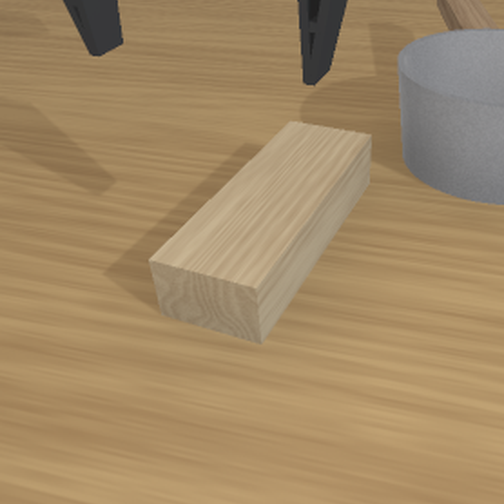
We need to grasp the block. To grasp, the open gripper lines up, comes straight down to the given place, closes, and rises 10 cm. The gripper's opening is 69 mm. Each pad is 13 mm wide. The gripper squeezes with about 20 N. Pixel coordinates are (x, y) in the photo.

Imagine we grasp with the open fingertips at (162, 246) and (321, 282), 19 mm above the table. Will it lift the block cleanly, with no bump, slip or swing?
Yes.
